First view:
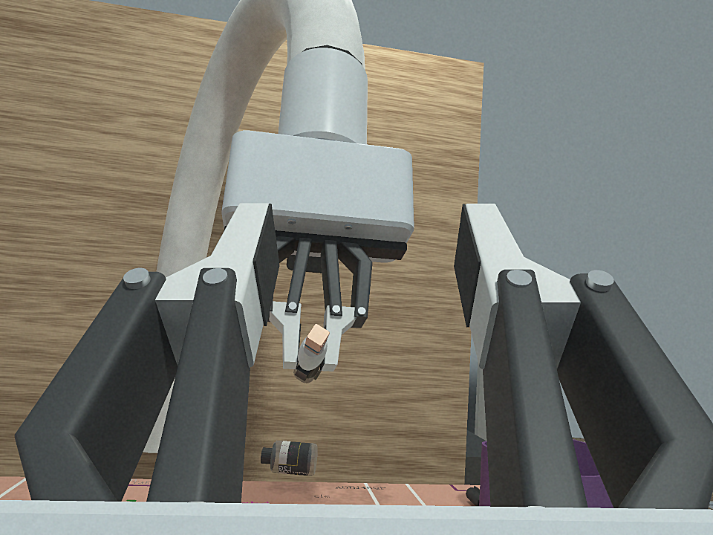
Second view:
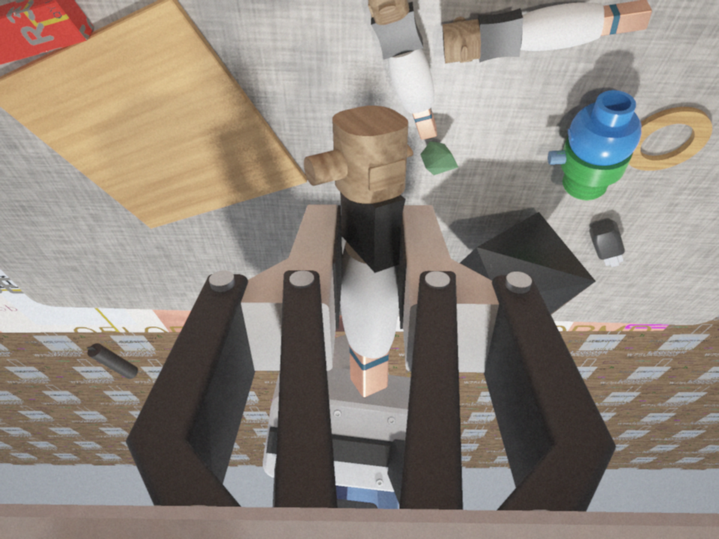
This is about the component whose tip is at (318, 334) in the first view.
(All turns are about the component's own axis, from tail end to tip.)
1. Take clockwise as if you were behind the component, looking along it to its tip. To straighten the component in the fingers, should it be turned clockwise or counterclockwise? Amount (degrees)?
29.3 deg clockwise
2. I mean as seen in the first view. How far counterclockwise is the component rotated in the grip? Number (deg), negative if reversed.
-29.3
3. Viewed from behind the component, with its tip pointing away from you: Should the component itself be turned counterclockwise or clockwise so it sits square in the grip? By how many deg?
29.3 deg clockwise
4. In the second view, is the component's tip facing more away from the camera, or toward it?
away
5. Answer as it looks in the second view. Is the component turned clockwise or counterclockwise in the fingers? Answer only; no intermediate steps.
counterclockwise
